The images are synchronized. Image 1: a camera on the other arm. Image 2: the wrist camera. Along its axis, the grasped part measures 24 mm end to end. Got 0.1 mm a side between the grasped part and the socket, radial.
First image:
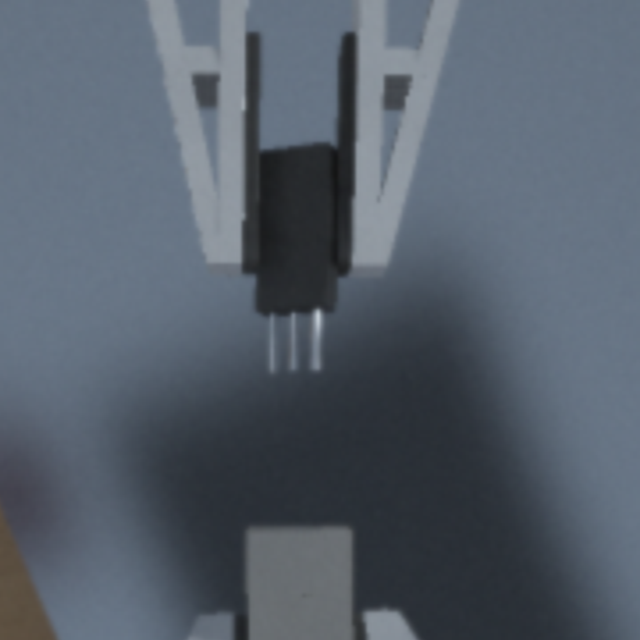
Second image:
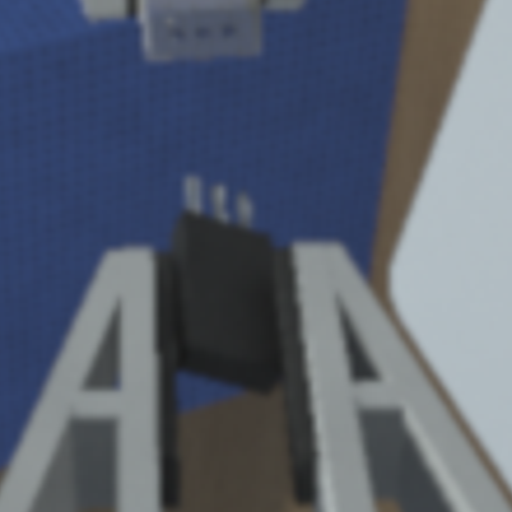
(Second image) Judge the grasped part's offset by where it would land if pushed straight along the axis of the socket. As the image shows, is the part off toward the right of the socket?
No

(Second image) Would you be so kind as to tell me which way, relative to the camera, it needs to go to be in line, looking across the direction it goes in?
Toward the camera

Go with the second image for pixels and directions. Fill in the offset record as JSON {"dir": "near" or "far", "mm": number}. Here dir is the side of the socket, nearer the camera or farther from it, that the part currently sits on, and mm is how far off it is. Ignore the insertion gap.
{"dir": "far", "mm": 5}

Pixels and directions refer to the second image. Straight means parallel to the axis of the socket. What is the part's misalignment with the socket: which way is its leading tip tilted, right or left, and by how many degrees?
Right, 2 degrees

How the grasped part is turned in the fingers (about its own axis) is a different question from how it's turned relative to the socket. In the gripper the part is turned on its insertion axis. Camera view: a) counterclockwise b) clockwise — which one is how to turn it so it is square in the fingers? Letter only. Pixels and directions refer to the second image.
a

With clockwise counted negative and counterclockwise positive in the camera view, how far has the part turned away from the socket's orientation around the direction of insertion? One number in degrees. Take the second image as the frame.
-24°

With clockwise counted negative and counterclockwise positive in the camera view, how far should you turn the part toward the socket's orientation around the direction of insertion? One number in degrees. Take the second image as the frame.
+24°
